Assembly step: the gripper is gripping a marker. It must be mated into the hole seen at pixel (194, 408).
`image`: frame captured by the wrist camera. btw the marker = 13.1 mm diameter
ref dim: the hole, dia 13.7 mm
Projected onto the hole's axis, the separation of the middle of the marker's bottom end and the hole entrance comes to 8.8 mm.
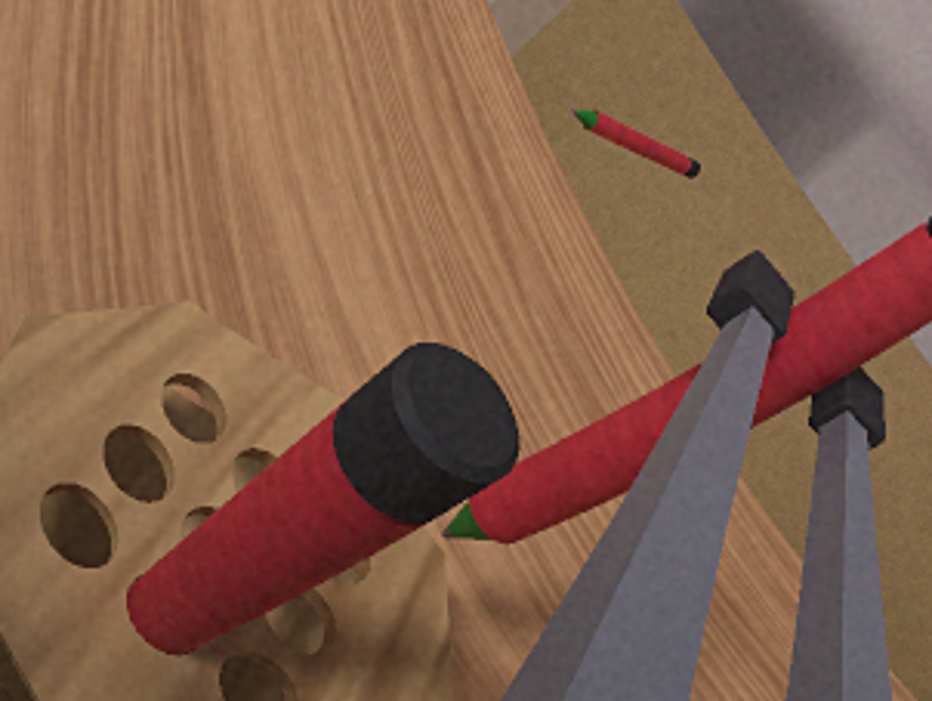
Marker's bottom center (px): [444, 535]
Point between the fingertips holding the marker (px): [804, 336]
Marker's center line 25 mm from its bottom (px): [525, 499]
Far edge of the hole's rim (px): [218, 395]
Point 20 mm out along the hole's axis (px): [231, 366]
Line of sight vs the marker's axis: 43 degrees
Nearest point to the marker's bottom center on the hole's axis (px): [209, 390]
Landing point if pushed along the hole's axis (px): [422, 547]
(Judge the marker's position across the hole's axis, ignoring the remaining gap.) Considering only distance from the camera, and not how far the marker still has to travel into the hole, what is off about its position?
It is too far from the camera
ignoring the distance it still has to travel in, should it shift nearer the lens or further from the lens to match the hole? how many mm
nearer the lens, 25 mm
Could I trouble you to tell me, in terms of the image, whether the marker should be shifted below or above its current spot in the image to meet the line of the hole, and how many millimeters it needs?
Above, 46 mm
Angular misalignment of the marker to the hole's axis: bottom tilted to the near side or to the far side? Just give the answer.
Near side
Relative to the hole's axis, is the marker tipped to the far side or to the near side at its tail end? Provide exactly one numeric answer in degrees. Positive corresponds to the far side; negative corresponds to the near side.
2
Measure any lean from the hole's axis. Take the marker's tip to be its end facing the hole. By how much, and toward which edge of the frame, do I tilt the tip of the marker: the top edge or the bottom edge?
4° toward the bottom edge
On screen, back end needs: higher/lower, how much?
Higher, 4°
